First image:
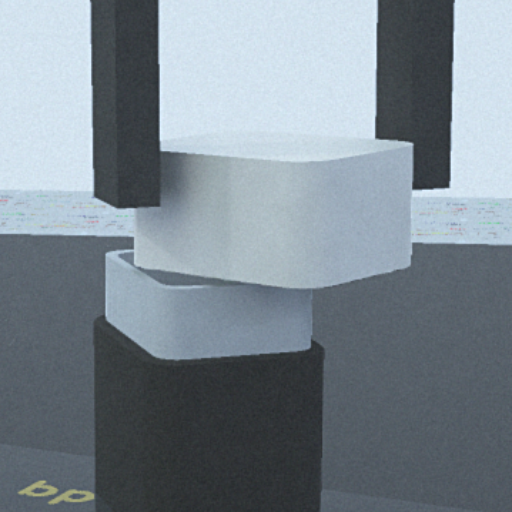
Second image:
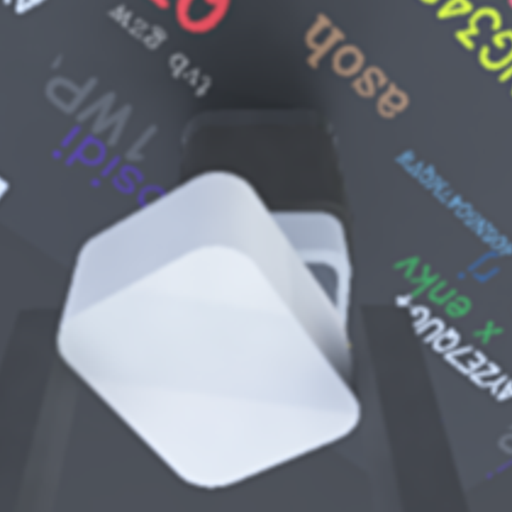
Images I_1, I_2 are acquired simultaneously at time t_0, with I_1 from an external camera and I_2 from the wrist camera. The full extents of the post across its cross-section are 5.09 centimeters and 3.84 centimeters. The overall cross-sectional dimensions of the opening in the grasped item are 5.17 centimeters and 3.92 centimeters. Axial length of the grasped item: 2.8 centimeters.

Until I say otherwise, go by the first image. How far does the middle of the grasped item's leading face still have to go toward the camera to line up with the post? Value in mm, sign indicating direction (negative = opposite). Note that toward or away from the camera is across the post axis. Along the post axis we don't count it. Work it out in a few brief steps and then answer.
The first image: leading end at (270, 264), post at (205, 265)
The second image: leading end at (215, 298), post at (264, 339)
Let g be the gap along the axis, d the offset away from the first image's camera, and s the offset to the right in the first image
s ≈ 15.4 mm
In the first image it looks 0.1 mm out along the axis: 0.98 g + 0.19 d = 0.1
In the second image it looks -10.1 mm out along the axis: 0.62 g + 0.73 d - 0.29 s = -10.1
Solving: g = 1.9 mm, d = -9.3 mm
=> -9.3

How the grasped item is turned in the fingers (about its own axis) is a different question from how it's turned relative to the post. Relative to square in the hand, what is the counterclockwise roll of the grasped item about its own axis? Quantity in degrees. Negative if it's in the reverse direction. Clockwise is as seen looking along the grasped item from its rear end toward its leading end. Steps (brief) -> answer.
Across its leading end, its midline runs from (179, 252) to (369, 277)
Square in the fingers, that would run from (230, 246) to (315, 285)
So it's rolled about 32° counterclockwise
=> 32

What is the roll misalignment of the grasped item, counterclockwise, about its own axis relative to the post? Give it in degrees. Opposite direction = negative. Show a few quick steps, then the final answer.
Across its leading end, its midline runs from (179, 252) to (369, 277)
Matched to the post, that would run from (230, 246) to (315, 285)
So it's rolled about 32° counterclockwise
=> 32
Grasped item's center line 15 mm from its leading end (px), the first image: (270, 201)
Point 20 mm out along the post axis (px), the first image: (205, 182)
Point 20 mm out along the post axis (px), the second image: (266, 395)
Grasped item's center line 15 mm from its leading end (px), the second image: (214, 339)
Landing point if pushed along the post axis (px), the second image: (215, 293)
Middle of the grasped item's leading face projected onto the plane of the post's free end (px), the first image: (270, 272)

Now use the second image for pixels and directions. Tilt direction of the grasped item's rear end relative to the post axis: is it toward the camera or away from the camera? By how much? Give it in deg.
1 deg away

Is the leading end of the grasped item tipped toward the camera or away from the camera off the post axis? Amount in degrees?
1 deg toward
